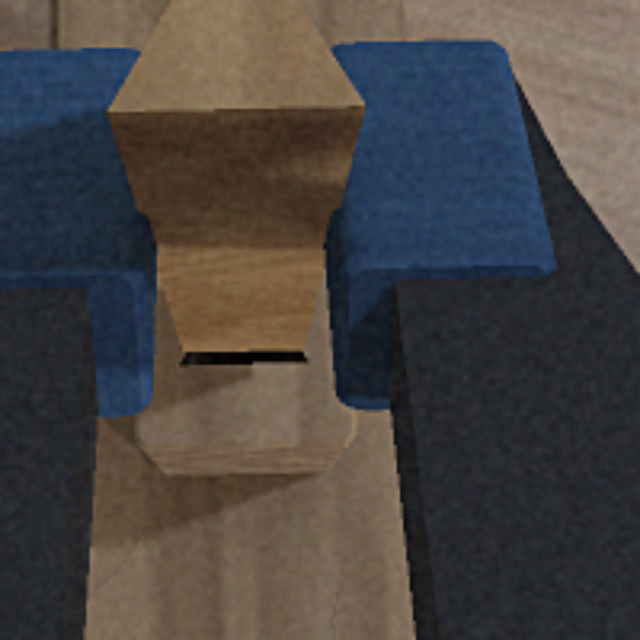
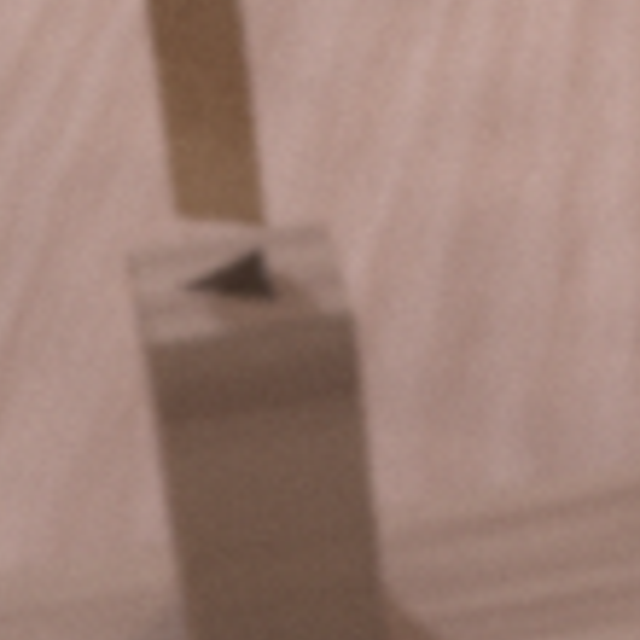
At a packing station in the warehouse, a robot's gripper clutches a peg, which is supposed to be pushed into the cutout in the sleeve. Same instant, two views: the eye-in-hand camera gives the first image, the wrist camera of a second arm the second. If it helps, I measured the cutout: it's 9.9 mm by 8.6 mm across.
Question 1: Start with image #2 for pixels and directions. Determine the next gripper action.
It's lined up and straight, so slide it straight in.

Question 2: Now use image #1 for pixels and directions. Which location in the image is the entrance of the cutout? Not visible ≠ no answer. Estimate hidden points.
(243, 326)

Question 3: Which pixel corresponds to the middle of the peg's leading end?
(242, 316)

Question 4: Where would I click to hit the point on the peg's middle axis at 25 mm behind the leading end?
(241, 263)

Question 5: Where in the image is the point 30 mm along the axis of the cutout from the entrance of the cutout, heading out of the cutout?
(241, 263)

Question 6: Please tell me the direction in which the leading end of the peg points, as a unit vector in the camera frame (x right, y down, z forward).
[0.00, 0.26, 0.97]

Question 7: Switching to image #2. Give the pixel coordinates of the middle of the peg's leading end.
(231, 208)

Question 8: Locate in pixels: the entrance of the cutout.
(238, 279)

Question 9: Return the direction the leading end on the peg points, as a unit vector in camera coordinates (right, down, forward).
[0.05, 0.75, 0.66]

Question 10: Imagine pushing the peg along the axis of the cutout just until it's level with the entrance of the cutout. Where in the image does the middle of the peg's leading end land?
(240, 278)

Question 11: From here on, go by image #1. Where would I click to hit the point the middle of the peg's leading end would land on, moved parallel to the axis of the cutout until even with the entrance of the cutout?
(243, 328)
